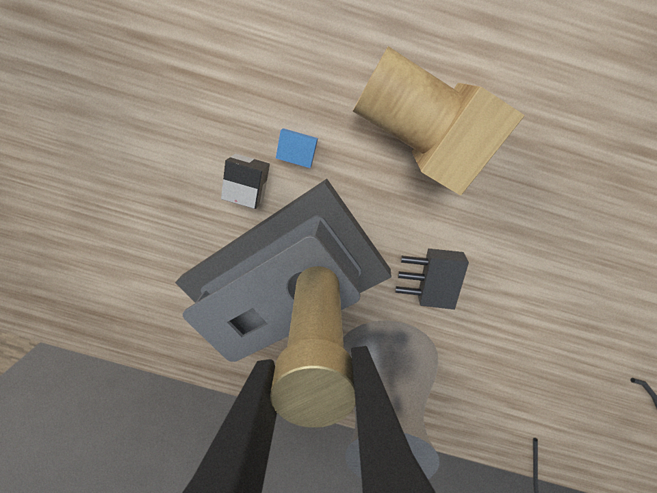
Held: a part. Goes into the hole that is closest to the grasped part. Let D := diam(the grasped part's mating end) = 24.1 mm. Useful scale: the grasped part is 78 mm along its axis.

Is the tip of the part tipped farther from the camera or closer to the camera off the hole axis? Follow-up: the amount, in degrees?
farther, 3.5 degrees

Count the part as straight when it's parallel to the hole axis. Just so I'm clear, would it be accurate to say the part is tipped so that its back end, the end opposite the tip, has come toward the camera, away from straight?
Yes

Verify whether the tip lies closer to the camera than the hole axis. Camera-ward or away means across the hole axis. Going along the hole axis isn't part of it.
yes

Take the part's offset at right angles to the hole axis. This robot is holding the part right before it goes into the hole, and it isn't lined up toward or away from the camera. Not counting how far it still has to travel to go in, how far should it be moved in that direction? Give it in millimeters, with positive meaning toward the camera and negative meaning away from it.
-8 mm

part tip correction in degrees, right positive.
6.0

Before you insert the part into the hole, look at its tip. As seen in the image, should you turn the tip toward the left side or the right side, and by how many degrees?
The right side, 6.0 degrees

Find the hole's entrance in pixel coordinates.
(308, 290)

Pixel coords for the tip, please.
(317, 283)

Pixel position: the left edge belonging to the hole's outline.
(287, 285)

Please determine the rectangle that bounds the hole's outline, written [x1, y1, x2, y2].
[287, 272, 328, 307]

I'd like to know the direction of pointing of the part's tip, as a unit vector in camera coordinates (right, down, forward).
[-0.01, -0.44, 0.90]

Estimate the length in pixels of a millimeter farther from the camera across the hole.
1.4

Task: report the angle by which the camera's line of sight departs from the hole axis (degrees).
36.5 degrees

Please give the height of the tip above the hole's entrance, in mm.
2 mm

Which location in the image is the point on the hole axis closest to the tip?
(307, 292)

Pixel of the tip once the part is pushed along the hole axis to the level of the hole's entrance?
(318, 281)
